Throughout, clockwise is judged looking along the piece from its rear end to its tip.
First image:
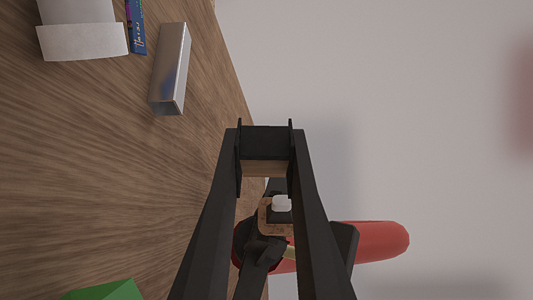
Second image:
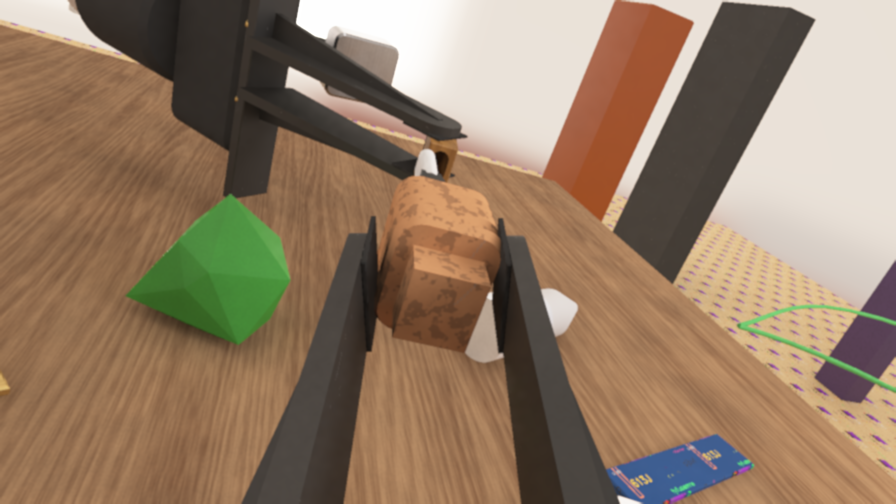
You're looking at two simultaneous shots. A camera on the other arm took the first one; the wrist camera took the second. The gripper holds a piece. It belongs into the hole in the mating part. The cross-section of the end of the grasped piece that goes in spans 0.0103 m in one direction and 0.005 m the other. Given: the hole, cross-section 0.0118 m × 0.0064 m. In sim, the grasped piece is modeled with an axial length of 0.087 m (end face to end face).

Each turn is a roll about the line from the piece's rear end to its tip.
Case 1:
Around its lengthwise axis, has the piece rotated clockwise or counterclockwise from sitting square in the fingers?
clockwise
